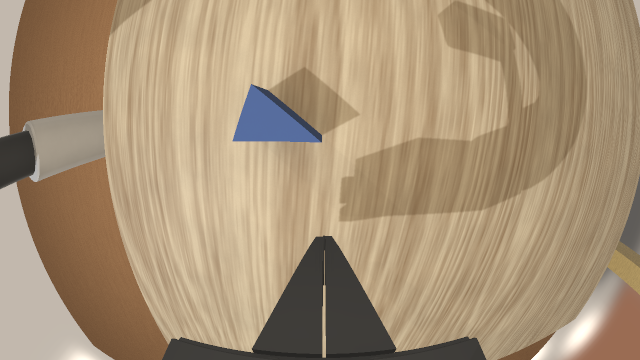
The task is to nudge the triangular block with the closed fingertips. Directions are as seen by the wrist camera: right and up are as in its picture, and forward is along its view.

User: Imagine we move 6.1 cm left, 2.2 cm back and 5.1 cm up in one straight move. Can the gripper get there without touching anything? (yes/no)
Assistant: yes
